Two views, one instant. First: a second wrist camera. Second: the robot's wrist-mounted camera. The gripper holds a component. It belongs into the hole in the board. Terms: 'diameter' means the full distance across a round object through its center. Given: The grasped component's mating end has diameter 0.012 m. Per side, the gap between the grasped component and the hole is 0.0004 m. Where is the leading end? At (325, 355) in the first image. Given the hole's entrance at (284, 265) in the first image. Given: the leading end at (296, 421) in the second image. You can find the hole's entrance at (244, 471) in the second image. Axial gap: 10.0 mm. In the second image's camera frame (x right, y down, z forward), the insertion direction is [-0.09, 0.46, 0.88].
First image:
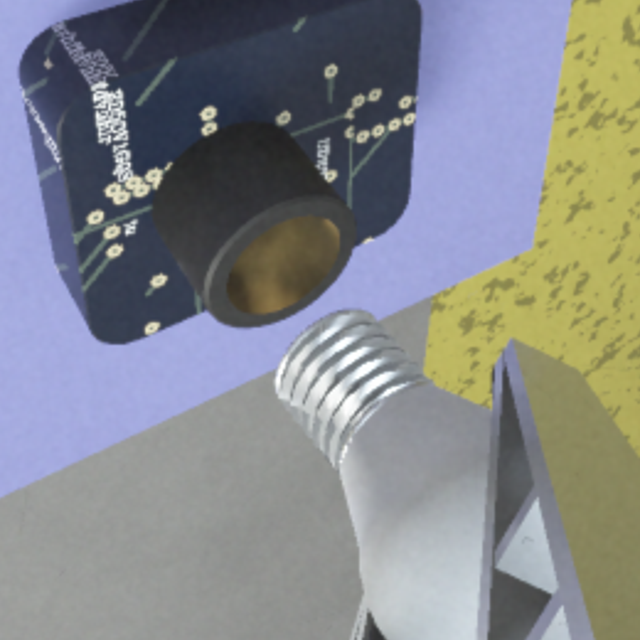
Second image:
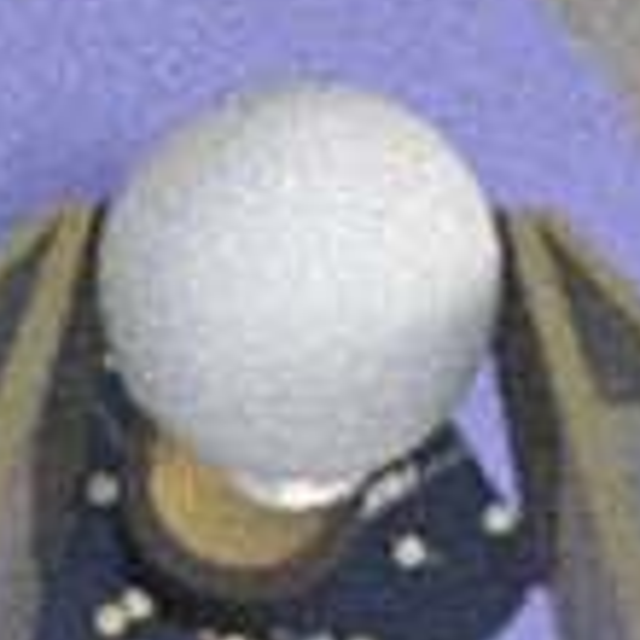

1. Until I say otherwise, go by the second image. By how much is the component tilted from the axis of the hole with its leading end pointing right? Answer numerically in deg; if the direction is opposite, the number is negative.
5

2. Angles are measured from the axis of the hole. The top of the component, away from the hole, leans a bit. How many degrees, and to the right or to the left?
5° to the left

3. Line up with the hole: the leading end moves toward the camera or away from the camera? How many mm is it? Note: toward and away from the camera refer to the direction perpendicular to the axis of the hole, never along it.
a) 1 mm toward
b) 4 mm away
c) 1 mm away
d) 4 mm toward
a
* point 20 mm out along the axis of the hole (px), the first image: (388, 410)
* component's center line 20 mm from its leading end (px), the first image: (449, 501)
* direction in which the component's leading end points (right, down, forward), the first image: [-0.61, -0.47, 0.64]
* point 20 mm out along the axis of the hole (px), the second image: (267, 381)
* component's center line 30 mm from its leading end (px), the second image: (299, 246)
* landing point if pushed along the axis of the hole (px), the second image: (283, 464)
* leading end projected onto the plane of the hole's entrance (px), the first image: (277, 286)
